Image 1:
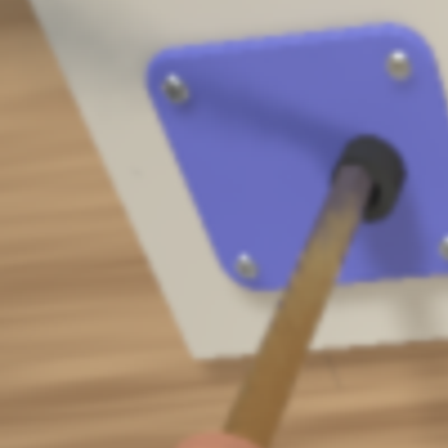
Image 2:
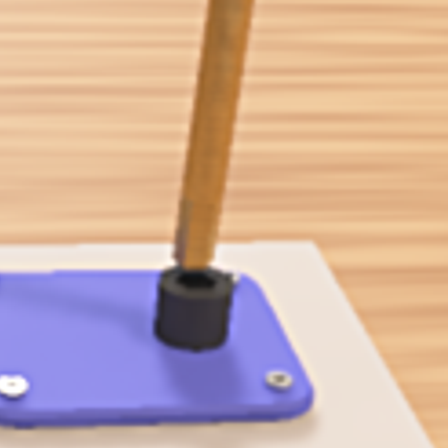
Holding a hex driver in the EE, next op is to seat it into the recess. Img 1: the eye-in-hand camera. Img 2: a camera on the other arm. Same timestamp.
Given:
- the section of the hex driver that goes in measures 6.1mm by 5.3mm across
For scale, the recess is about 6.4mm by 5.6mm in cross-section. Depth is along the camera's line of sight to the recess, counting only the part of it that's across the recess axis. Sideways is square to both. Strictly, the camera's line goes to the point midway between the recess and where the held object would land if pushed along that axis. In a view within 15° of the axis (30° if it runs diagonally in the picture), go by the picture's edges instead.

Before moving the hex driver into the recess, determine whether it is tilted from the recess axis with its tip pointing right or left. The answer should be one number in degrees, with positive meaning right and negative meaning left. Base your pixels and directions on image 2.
-2
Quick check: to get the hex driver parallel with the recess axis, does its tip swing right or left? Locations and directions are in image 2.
Right
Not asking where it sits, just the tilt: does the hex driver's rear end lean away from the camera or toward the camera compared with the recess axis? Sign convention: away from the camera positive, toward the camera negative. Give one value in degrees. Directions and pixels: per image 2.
3
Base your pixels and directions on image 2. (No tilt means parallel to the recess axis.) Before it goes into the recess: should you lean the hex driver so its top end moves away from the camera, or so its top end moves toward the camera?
toward
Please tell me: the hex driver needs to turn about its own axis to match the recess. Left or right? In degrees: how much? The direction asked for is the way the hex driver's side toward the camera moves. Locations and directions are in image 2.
Unclear from this view: somewhere between 15 deg left and 15 deg right. A closer look or another angle would help.
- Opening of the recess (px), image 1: (363, 191)
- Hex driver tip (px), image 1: (354, 180)
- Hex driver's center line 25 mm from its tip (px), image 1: (324, 253)
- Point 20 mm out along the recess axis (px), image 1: (335, 254)
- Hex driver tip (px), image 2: (192, 262)
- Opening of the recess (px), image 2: (196, 281)
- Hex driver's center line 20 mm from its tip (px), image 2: (212, 124)
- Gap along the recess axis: 1.6 mm
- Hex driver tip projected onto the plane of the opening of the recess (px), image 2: (191, 272)
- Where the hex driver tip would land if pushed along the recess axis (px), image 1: (357, 176)
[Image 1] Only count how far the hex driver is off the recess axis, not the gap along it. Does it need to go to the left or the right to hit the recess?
right
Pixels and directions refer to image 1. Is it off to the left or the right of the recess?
left
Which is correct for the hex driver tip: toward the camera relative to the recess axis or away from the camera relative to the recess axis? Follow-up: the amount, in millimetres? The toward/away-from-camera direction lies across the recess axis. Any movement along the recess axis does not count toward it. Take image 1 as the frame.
1.9 mm toward
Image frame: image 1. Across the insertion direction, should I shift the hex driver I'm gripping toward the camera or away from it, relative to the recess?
I should shift it away from the camera.
